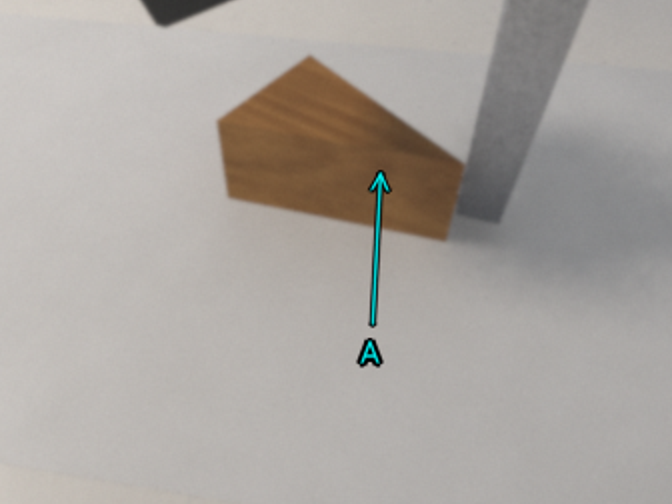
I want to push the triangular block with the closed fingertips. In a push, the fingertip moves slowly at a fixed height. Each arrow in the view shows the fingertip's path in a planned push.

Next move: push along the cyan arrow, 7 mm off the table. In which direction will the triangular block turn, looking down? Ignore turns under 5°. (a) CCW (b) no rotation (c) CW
a
